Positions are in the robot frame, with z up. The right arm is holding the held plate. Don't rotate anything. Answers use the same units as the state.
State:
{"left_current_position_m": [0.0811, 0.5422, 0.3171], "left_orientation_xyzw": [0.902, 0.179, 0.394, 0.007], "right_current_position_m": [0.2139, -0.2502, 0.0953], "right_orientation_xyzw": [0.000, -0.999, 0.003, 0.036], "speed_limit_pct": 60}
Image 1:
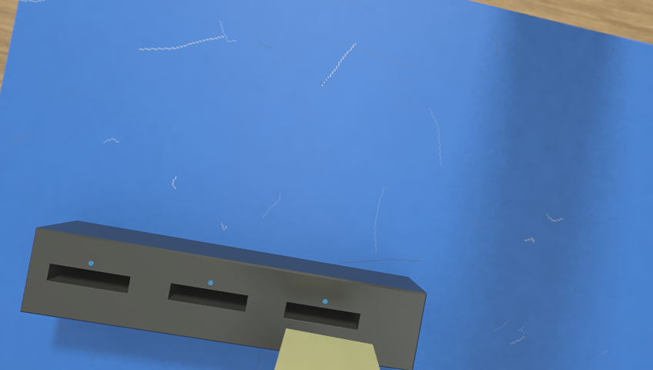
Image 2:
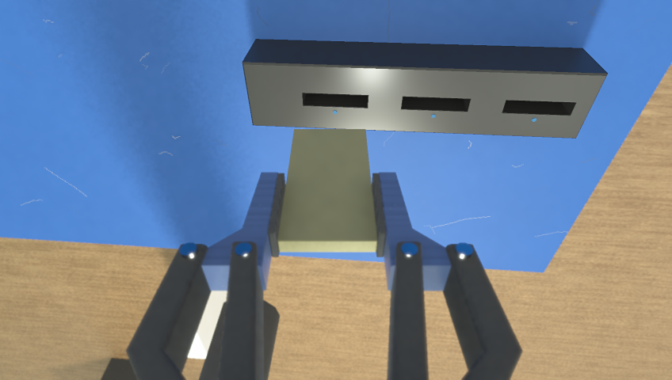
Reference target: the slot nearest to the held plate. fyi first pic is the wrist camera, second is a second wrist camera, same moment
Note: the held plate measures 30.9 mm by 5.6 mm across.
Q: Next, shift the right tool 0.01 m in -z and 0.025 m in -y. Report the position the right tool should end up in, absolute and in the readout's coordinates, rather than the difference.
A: [0.2139, -0.2752, 0.0853]
